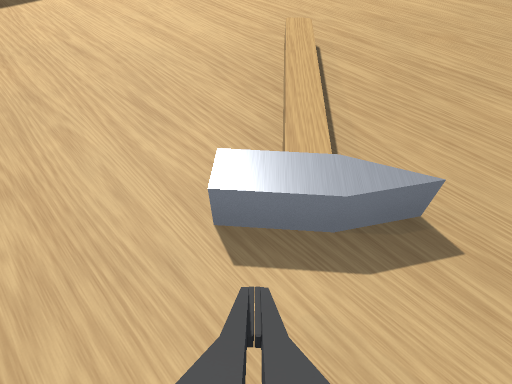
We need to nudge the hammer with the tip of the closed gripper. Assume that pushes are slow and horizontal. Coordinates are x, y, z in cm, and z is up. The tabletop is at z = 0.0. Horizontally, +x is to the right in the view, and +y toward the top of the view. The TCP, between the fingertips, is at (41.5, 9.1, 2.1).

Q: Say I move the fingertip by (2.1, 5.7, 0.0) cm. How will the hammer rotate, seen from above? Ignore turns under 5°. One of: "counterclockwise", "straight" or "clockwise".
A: straight
